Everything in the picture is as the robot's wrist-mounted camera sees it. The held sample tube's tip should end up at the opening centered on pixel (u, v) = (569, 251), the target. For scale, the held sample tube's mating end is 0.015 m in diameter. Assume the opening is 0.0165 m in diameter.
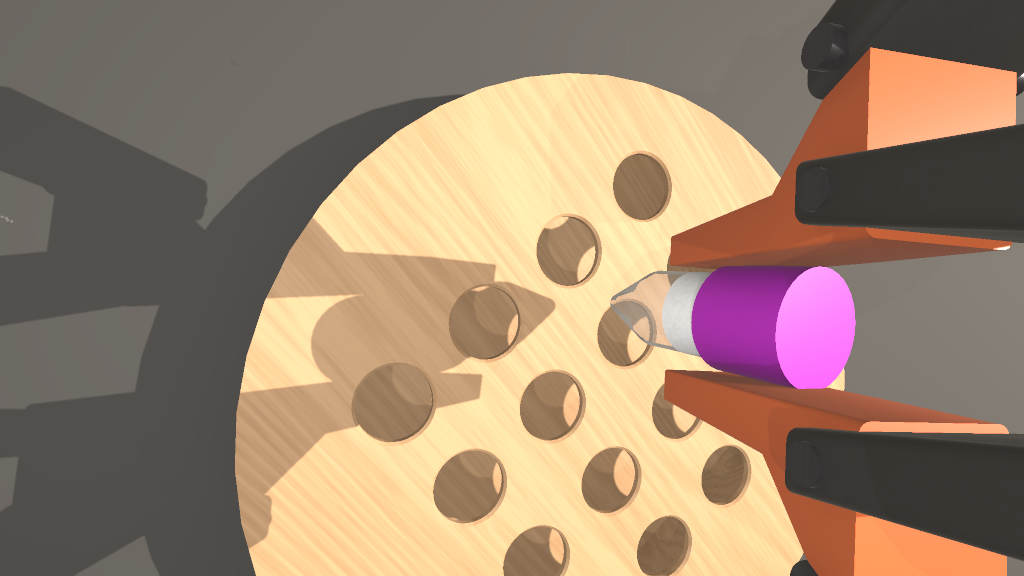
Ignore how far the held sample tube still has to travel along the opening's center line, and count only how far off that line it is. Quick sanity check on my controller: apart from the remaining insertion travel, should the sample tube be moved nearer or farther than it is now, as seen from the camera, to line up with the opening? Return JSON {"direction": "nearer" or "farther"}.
{"direction": "nearer"}
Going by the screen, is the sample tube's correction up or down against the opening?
The correction is up on the screen.
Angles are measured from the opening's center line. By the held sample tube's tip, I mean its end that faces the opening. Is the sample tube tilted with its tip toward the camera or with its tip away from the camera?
It's tilted 5° with its tip toward the camera.
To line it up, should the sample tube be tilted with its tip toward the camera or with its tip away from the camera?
Tilt it 5° with its tip away from the camera.
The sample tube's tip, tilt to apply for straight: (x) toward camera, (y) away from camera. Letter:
y
